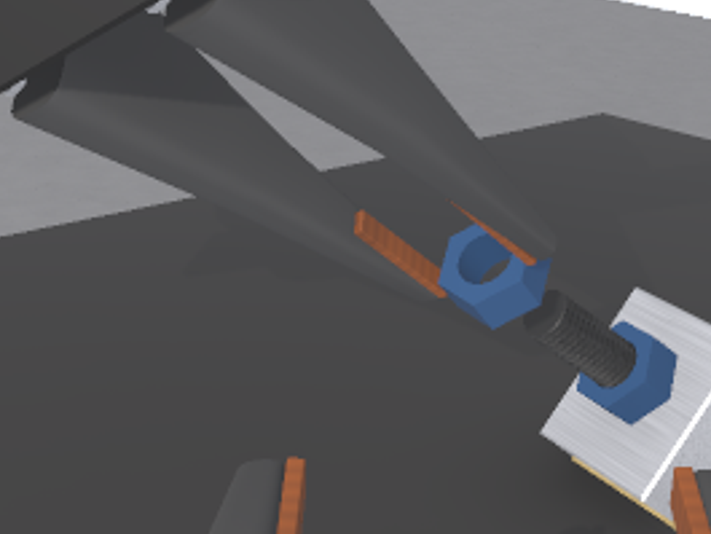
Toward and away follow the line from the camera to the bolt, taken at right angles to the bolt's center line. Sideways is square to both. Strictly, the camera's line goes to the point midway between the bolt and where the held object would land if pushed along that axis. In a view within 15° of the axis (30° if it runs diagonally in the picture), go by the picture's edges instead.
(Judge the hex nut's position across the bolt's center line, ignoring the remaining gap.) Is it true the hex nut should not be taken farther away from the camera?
No

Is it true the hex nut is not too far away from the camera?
Yes

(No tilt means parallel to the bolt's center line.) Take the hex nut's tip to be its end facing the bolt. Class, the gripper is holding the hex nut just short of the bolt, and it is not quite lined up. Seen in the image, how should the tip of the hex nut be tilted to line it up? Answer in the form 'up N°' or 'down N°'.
up 10°

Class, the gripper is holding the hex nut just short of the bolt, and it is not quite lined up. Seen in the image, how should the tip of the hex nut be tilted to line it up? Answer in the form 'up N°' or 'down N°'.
up 10°

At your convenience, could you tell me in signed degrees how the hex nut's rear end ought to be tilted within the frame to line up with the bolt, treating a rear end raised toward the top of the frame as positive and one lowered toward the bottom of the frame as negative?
-10°

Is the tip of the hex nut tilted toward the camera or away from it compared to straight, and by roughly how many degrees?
Away from the camera, 10°

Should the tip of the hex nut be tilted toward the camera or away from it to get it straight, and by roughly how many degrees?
Toward the camera, 10°

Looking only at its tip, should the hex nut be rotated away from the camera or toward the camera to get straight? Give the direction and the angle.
Toward the camera, 10°
